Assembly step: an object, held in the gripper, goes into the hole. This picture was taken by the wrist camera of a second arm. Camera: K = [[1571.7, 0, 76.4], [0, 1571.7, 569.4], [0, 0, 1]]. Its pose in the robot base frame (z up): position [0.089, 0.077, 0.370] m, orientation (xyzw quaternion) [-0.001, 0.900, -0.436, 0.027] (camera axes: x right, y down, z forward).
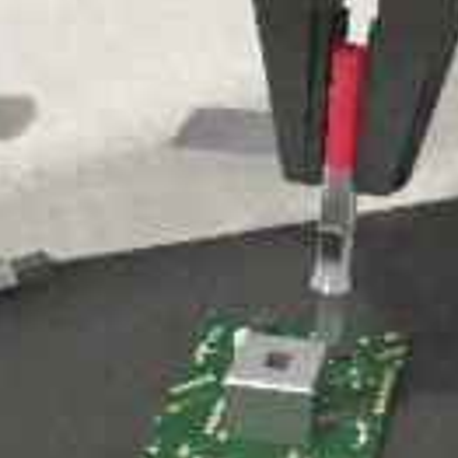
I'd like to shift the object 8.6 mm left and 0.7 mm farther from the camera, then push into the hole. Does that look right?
No. Tilt the object's upper end 7° closer to the camera, pivoting on its tip. Then make that move, and push it straight in.

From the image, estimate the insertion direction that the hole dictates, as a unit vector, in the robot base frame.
[0.00, 0.00, -1.00]

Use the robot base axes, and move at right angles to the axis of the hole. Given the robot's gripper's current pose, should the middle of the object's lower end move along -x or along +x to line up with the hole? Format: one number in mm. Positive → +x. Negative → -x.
8.5

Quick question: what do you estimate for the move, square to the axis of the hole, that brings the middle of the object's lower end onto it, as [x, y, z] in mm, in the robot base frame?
[8.5, -1.7, 0.0]

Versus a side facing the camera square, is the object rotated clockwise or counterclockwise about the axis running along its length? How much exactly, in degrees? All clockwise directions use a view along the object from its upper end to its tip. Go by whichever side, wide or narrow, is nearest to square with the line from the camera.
Hard to tell from this view: somewhere between 17° clockwise and 34° counterclockwise. I'd look again from closer, or from another side.

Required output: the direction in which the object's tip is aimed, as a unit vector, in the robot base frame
[0.04, 0.11, -0.99]

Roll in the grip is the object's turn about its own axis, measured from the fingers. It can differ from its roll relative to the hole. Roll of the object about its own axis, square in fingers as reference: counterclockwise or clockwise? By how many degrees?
Can't tell exactly from this view: somewhere between 16° clockwise and 35° counterclockwise. A closer look or another angle would help.
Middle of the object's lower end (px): (328, 339)
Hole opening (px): (277, 360)
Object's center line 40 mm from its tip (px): (346, 110)
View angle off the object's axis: 67°
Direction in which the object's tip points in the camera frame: [0.01, 0.85, 0.53]

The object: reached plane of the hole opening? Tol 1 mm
No
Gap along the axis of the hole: 5.0 mm
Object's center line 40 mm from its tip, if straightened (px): (340, 119)
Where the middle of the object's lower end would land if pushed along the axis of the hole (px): (326, 363)
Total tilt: 7°
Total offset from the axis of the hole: 8.6 mm
